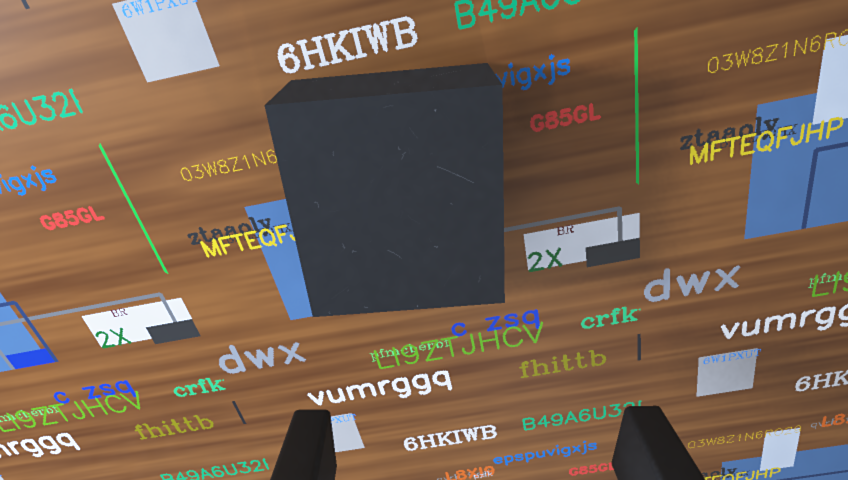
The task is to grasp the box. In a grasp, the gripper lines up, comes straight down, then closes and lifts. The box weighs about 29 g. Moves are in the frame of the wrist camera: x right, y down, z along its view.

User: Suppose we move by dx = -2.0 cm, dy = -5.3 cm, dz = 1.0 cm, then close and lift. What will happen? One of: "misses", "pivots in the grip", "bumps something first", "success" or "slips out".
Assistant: misses
